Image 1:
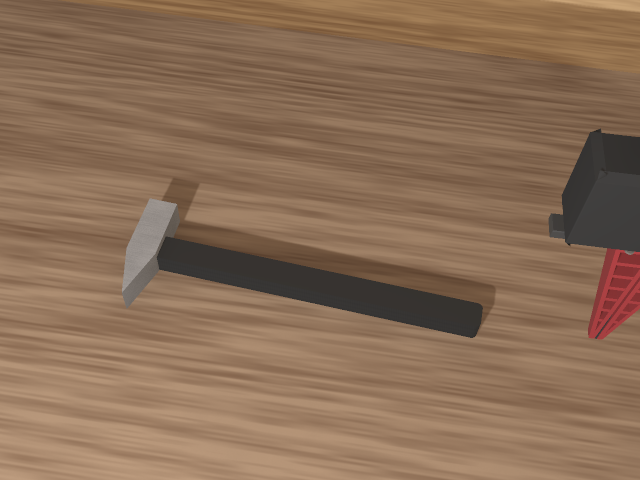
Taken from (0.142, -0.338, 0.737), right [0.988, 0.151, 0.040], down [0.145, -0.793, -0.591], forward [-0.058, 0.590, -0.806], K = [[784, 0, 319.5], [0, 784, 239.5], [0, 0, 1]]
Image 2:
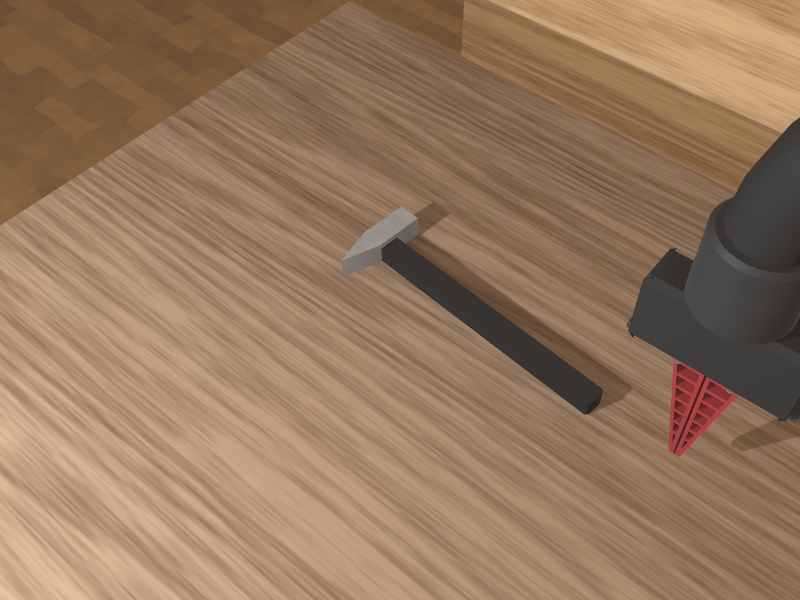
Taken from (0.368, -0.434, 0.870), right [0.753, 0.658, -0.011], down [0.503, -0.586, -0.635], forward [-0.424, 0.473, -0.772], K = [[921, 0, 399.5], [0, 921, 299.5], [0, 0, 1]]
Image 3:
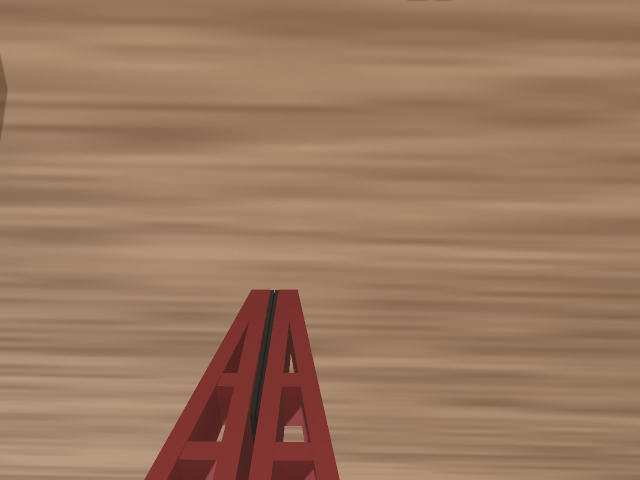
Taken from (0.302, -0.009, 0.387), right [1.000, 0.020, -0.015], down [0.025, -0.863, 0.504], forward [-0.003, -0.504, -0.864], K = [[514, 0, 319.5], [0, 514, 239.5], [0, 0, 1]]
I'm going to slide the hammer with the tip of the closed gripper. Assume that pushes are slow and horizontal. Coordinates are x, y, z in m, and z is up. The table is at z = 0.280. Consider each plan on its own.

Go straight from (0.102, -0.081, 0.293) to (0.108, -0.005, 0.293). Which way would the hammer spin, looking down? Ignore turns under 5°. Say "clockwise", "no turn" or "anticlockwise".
anticlockwise

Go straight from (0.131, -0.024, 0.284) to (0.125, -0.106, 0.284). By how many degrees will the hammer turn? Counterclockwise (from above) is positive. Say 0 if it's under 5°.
-29

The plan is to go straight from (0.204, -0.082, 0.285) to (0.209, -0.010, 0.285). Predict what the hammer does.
It slides, and turns counterclockwise by about 15° (seen from above).

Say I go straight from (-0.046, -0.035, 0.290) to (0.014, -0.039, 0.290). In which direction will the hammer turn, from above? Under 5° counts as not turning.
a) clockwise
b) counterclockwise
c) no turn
c

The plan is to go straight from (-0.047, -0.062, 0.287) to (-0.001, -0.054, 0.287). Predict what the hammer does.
It slides, and turns counterclockwise by about 10° (seen from above).

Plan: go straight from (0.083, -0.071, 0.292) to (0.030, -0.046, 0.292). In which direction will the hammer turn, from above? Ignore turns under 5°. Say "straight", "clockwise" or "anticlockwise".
anticlockwise

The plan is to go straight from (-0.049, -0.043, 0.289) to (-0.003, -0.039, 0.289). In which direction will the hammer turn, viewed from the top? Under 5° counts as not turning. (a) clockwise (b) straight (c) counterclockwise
b

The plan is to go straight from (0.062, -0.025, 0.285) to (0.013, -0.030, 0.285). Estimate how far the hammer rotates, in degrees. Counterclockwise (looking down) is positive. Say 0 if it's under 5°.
0

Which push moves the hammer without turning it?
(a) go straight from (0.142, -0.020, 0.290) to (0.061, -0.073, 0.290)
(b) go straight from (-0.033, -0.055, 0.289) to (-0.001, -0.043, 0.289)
(b)

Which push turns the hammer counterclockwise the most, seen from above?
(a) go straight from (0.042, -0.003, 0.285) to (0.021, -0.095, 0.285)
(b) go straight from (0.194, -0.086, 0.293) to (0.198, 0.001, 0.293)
(b)
